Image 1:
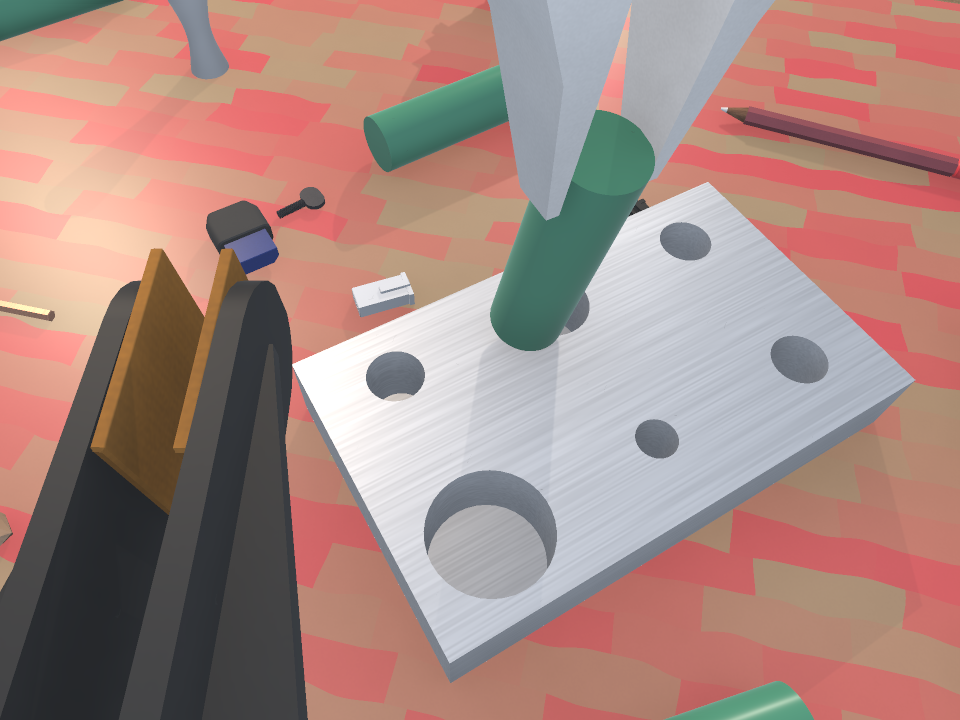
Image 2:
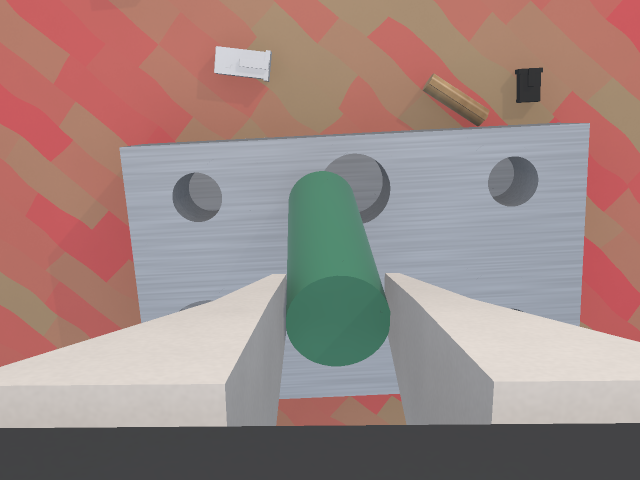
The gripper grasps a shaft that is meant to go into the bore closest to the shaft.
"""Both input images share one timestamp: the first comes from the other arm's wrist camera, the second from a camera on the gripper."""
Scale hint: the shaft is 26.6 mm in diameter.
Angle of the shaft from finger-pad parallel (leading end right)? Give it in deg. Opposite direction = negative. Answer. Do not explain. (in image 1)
-3
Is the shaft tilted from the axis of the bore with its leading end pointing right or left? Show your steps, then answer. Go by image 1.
Leading end at (526, 317)
50 mm back along its center line: (562, 239)
If it were straight, that would be at (539, 218)
The difference has a component of 25.8 px right
At about 3.37 px/mm, that's 25.8 / 3.37 = 7.7 mm
Its rear end leans asin(7.7 / 50) = 9° that way, so its leading end points left
=> Left
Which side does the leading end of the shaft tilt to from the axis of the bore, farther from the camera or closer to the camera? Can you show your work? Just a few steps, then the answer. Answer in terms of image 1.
Leading end at (526, 317)
50 mm back along its center line: (562, 239)
If it were straight, that would be at (539, 218)
The difference has a component of 15.6 px closer to the camera
At about 2.47 px/mm, that's 15.6 / 2.47 = 6.3 mm
Its rear end leans asin(6.3 / 50) = 7° that way, so its leading end points farther from the camera
=> Farther
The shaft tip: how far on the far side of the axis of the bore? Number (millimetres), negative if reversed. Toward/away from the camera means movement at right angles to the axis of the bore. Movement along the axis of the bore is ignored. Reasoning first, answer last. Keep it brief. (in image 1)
Leading end at (526, 317), bore at (550, 303)
Gap along the axis ≈ 5.3 mm
Pushed straight in, it lands at (525, 326)
Its miss has a component of 25.8 px closer to the camera
Scale that way ≈ 2.18 px/mm
Offset = 25.8 / 2.18 = 11.8 mm
=> -11.8
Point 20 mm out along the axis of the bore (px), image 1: (556, 268)
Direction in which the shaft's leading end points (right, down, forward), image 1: [-0.16, 0.41, 0.90]
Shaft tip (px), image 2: (321, 203)
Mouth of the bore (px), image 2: (354, 189)
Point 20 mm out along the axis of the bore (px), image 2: (357, 196)
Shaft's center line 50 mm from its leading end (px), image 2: (329, 256)
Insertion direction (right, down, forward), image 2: [0.00, -0.21, 0.98]
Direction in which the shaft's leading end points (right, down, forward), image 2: [-0.04, -0.40, 0.92]
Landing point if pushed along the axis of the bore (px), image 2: (321, 201)
